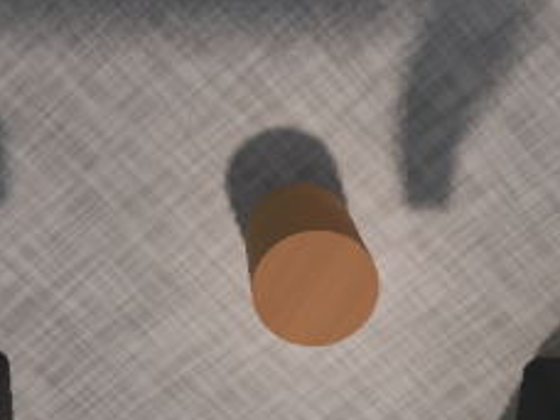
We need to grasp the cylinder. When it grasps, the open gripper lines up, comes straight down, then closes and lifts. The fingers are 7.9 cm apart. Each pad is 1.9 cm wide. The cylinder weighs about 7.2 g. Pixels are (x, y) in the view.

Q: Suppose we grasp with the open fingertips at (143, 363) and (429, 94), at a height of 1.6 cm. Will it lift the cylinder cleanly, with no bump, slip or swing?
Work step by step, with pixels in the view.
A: Way in: clear.
The fingers overlap it by 1.2 cm from their tips.
Width at the pads: 2.3 cm
Once gripped, the pads press on it about 5° from head-on.
Weight: about 7.2 g
Center of mass: (306, 260), 0.6 cm horizontally from the middle of where it's gripped
The pads can hold that.
Answer: Yes
